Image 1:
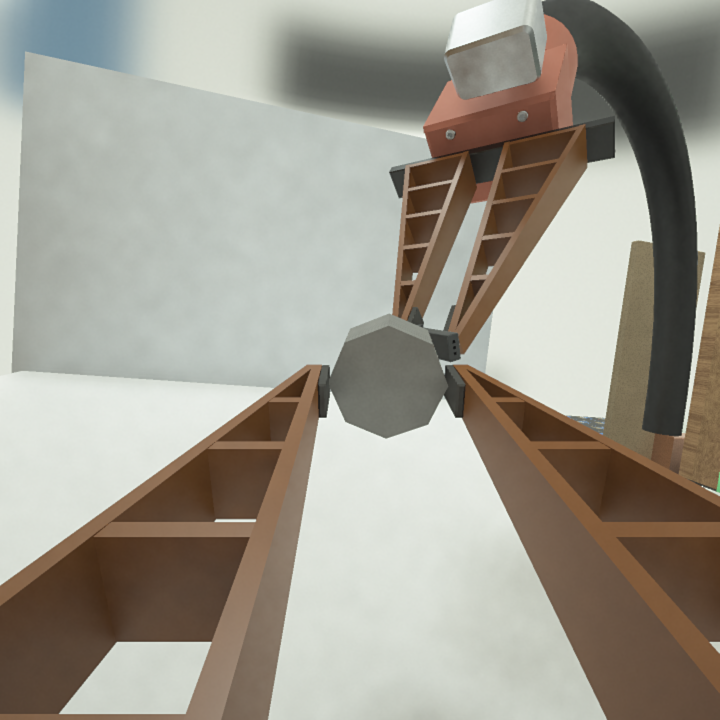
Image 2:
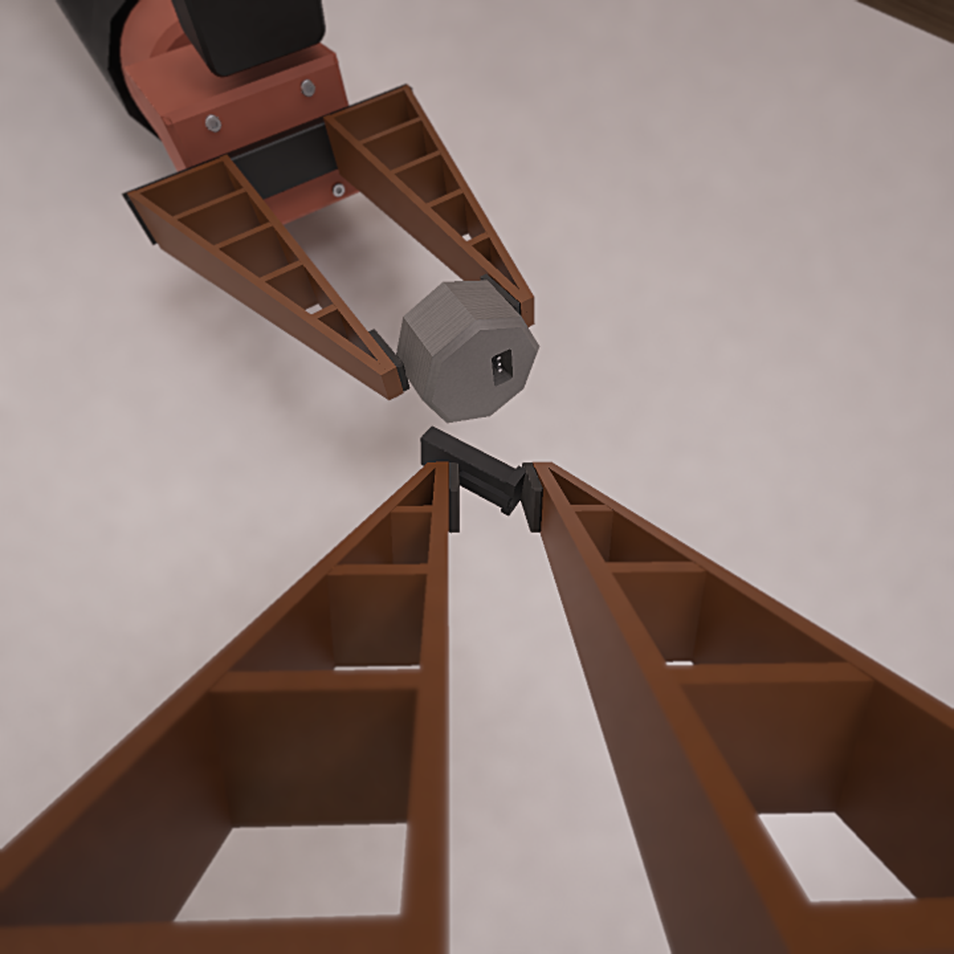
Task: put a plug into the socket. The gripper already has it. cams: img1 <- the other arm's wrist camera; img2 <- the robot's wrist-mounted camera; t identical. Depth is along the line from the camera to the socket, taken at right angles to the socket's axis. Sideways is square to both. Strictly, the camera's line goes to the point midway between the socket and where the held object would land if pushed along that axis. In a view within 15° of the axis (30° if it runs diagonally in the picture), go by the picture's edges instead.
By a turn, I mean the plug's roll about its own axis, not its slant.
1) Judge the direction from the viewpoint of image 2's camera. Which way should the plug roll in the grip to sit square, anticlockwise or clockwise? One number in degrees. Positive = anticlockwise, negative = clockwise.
3

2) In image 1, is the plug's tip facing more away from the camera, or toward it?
toward

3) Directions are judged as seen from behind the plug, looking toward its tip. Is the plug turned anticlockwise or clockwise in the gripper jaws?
clockwise
